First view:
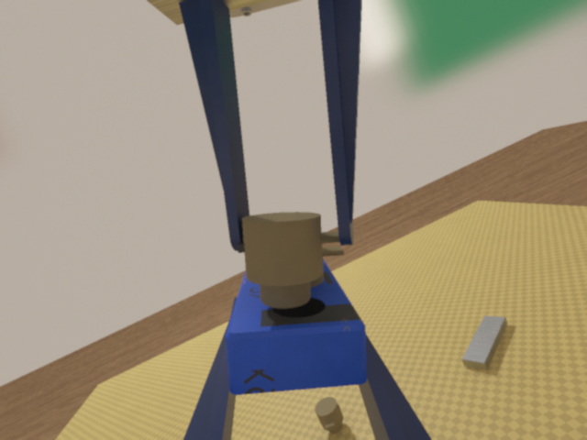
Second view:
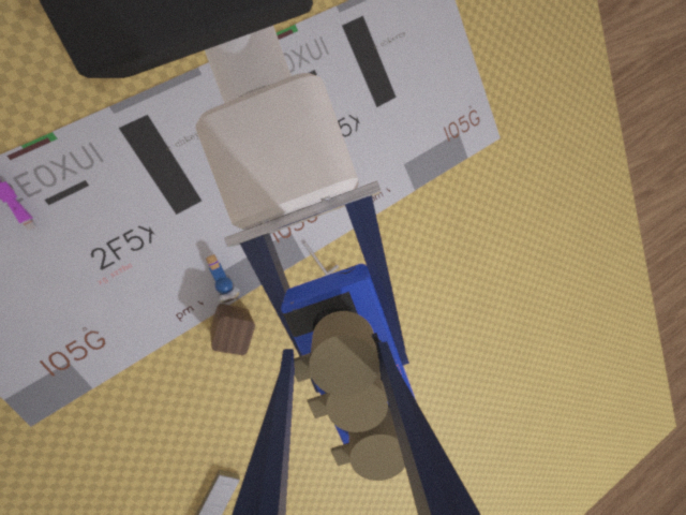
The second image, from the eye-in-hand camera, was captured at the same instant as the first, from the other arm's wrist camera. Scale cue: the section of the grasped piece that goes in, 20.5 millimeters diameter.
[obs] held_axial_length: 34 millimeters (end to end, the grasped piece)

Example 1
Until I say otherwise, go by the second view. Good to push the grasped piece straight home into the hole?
Not yet. Shift the grasped piece 5.3 mm to the left. Then slide it straight in.
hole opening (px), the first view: (298, 306)
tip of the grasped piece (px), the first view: (285, 298)
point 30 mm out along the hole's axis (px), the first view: (295, 232)
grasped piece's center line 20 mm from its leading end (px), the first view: (283, 250)
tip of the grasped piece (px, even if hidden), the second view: (343, 328)
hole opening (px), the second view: (333, 326)
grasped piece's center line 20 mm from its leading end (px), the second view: (343, 349)
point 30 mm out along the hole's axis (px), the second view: (332, 358)
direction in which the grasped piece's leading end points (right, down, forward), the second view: [-0.01, -0.31, 0.95]
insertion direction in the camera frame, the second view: [-0.02, -0.31, 0.95]
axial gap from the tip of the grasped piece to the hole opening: 2.9 mm
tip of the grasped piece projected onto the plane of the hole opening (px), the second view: (343, 326)
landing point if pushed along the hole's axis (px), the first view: (286, 305)
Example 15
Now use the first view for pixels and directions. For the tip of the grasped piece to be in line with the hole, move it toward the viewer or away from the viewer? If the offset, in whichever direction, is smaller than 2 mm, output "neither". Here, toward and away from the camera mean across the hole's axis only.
neither
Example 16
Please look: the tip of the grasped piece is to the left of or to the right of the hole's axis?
left
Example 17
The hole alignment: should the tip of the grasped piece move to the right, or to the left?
right
